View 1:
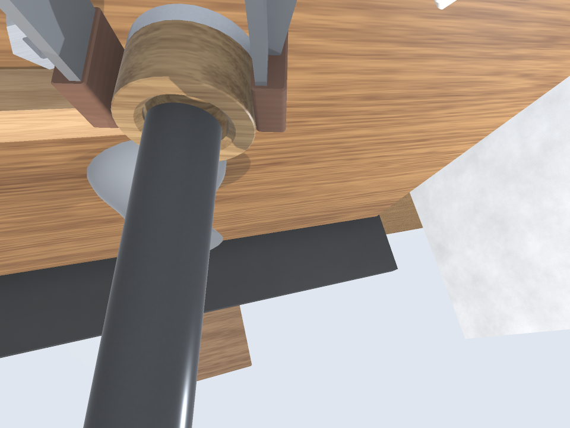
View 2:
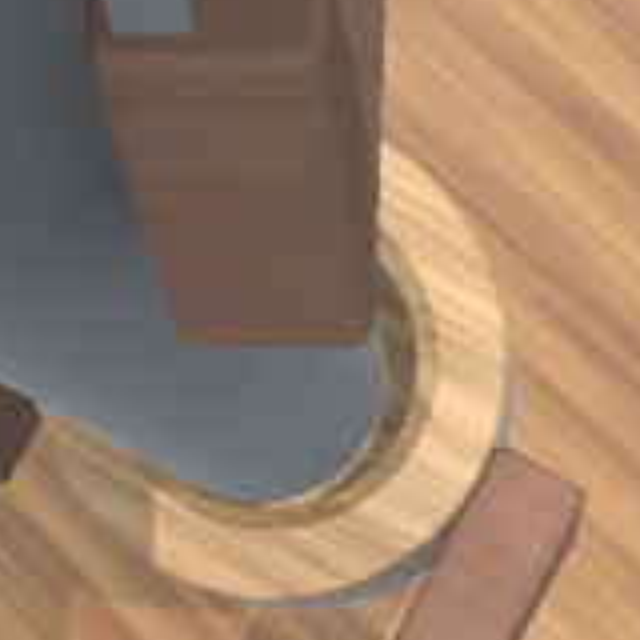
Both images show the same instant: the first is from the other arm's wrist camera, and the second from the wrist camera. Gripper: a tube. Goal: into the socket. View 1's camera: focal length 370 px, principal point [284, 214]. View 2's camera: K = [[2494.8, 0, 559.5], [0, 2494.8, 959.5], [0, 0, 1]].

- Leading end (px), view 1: [184, 127]
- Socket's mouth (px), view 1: [186, 127]
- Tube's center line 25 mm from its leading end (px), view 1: [172, 205]
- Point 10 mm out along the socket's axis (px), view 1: [181, 157]
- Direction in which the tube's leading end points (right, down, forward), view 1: [0.02, -0.92, 0.38]
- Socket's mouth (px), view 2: [268, 357]
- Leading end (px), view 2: [258, 373]
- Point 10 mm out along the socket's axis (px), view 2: [251, 341]
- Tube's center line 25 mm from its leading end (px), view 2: [211, 330]
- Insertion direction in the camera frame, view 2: [0.02, -0.10, 0.99]
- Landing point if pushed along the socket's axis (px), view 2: [259, 375]
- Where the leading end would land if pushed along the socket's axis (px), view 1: [184, 124]

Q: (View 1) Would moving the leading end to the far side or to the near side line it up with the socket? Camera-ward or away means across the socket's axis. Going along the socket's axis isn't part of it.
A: Far side

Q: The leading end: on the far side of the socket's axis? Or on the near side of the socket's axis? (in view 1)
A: Near side
